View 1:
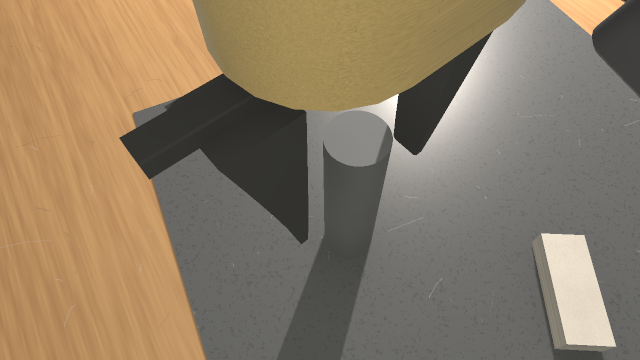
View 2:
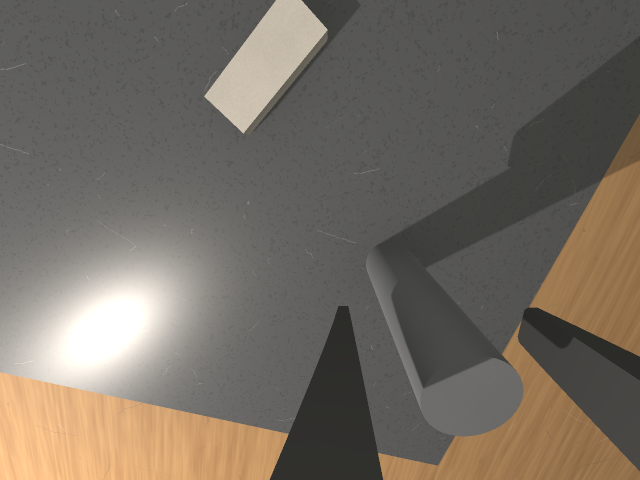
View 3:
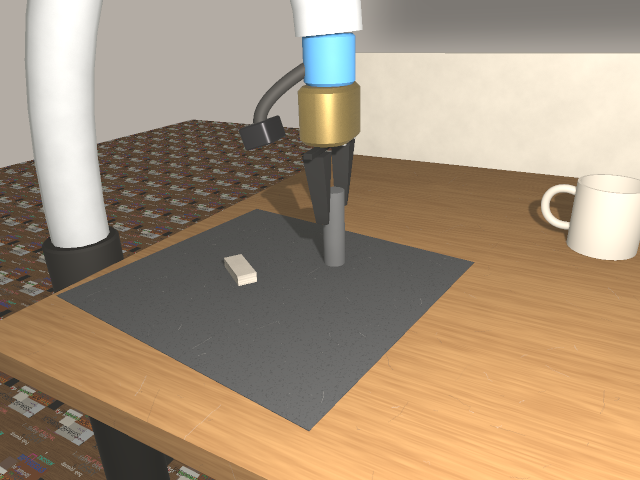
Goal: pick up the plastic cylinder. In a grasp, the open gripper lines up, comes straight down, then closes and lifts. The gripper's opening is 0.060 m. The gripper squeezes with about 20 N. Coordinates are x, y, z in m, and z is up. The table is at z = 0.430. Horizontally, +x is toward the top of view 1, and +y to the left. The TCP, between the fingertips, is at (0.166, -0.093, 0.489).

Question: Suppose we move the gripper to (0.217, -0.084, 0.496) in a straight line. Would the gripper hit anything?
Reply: No
